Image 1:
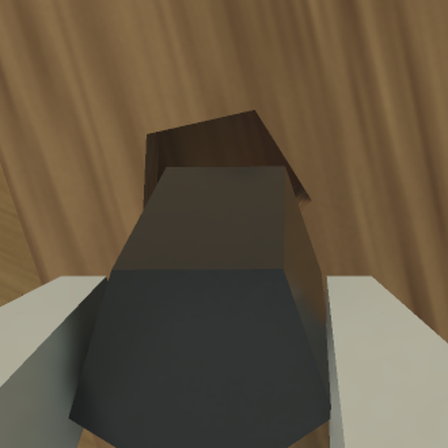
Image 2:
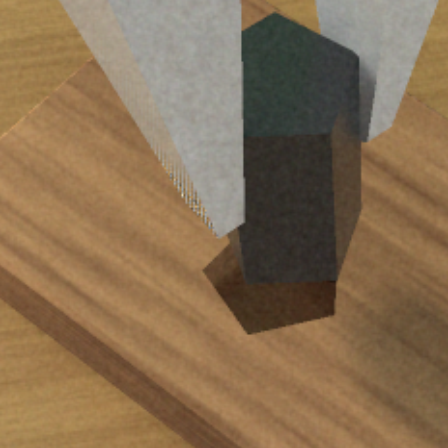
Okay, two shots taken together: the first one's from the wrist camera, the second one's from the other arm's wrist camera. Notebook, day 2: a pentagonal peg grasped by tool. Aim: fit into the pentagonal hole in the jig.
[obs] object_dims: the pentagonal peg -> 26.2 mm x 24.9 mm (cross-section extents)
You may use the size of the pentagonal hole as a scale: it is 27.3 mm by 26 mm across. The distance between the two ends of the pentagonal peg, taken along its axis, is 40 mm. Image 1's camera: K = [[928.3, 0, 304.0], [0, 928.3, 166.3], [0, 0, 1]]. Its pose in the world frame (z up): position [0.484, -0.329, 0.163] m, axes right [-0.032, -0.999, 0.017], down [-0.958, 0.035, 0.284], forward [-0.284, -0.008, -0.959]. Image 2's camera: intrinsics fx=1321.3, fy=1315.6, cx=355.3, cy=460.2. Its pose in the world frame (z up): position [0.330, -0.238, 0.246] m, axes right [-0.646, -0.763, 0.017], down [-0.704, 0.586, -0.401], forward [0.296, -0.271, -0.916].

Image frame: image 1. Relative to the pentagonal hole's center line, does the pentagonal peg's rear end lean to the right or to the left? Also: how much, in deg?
Left, 1°
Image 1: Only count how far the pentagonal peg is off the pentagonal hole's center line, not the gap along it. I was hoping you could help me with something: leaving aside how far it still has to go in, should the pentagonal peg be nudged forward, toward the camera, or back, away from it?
forward
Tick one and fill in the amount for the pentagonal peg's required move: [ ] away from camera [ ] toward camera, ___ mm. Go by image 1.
Toward camera, 2 mm
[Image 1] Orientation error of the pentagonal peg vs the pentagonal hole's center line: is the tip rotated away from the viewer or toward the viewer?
Away
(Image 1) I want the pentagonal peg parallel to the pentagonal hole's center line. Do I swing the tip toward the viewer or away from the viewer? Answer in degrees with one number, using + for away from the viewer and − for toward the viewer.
-2
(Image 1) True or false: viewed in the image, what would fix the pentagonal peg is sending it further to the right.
False
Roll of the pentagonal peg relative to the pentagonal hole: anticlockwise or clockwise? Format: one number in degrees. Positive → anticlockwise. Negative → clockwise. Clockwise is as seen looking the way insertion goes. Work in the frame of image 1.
-13
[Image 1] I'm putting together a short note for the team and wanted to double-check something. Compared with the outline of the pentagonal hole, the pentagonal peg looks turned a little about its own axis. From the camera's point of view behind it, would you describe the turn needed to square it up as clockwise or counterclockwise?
Counterclockwise
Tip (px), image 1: (227, 244)
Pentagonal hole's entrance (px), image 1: (219, 193)
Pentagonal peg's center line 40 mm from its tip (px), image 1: (200, 377)
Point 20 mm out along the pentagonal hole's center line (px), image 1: (209, 239)
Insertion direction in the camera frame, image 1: [-0.02, -0.28, 0.96]
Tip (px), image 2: (290, 231)
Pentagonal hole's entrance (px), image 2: (276, 274)
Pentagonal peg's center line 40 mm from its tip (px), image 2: (276, 79)
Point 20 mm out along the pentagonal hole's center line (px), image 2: (272, 215)
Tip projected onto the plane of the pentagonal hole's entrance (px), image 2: (293, 276)
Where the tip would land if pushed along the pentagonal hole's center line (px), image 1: (233, 207)
